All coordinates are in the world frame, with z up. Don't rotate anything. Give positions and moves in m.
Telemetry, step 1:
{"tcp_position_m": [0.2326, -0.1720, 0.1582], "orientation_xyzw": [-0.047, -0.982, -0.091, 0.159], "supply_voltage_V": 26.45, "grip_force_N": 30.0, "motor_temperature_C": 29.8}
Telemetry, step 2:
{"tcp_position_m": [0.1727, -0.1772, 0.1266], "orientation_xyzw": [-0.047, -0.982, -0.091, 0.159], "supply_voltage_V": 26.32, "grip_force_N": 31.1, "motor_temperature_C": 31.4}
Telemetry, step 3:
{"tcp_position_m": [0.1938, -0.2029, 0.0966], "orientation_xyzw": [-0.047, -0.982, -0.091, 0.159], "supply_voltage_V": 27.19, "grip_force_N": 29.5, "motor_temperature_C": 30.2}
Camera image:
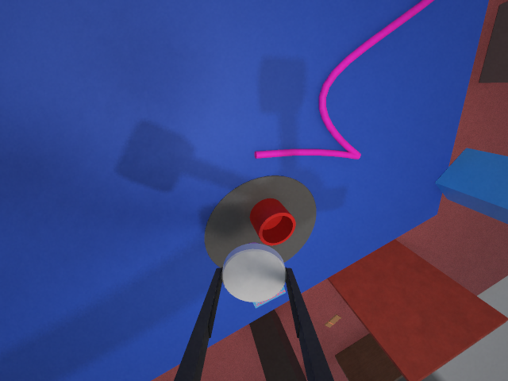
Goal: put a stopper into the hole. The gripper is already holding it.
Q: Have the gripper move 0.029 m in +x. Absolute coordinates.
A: [0.2228, -0.2029, 0.0966]

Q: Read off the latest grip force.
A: 29.5 N
